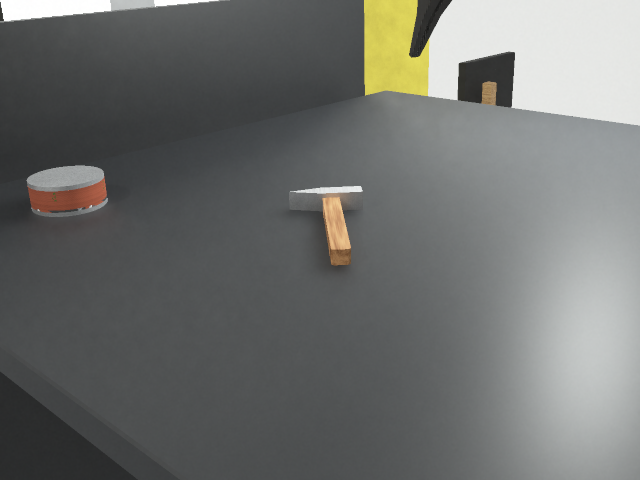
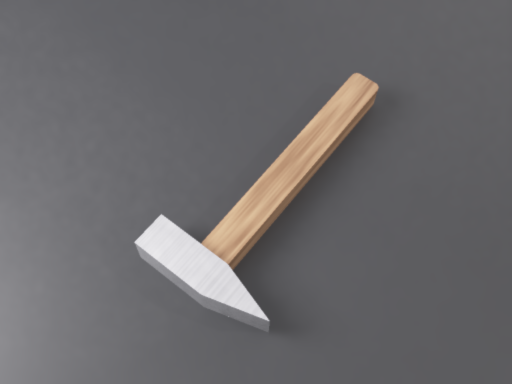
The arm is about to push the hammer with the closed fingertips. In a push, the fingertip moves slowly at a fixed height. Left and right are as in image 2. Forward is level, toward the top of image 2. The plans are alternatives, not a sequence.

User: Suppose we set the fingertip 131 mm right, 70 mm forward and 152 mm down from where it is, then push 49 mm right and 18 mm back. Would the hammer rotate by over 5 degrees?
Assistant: Yes.

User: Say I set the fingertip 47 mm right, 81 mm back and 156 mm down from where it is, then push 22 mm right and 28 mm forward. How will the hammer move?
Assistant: It slides along with almost no turn.

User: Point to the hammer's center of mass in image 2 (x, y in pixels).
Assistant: (208, 258)

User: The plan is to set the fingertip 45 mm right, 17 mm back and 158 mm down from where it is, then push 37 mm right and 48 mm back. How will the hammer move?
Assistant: It slides, and turns clockwise by about 25° (seen from above).

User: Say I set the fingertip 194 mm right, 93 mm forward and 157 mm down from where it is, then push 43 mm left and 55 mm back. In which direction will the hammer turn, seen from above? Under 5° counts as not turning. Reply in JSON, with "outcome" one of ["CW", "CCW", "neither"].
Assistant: {"outcome": "neither"}

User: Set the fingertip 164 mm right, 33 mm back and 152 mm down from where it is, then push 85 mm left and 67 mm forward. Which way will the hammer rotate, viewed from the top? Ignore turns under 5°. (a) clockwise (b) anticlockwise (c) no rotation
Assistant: b

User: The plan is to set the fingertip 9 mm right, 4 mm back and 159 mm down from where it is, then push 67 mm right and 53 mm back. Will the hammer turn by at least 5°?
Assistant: No

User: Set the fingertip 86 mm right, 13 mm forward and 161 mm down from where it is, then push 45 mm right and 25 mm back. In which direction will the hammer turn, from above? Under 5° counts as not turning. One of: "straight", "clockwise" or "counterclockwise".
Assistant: clockwise
